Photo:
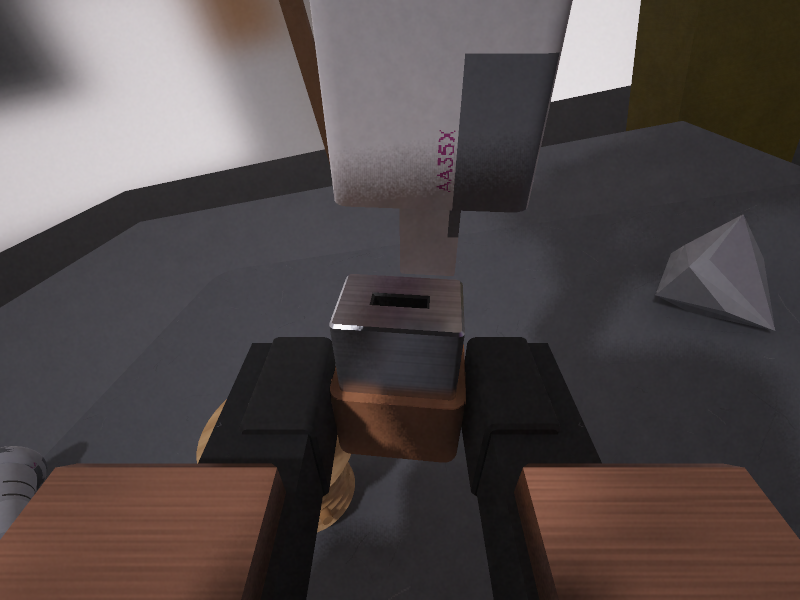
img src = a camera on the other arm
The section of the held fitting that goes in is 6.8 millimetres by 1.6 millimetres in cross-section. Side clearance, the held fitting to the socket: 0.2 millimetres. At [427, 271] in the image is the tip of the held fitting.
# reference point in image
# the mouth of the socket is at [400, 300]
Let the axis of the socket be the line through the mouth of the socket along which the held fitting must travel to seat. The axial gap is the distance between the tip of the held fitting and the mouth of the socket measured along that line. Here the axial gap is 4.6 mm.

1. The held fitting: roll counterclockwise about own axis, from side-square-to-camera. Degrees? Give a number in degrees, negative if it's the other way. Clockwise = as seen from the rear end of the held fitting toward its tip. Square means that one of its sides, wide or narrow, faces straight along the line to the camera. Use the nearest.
-1
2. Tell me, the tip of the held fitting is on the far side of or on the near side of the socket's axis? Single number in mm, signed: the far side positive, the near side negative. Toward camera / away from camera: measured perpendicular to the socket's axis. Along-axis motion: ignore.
0.2
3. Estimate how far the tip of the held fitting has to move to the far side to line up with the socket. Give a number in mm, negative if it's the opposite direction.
-0.2
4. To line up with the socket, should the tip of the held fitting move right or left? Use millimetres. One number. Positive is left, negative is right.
3.4
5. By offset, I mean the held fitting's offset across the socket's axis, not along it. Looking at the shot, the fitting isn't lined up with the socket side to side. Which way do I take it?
Left
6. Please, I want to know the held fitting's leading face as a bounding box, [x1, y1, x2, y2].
[400, 266, 454, 276]
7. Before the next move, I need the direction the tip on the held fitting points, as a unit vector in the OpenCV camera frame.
[0.01, 0.78, 0.63]
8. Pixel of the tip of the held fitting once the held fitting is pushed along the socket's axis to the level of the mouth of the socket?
[425, 299]
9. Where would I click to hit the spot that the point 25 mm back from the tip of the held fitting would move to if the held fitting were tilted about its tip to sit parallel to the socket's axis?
[440, 27]
